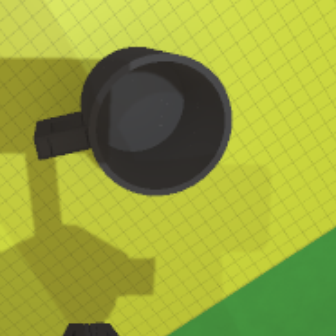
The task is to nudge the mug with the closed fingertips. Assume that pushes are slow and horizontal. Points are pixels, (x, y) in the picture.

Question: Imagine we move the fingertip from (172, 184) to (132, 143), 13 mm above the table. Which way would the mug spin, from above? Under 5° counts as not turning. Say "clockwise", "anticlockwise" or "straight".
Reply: clockwise
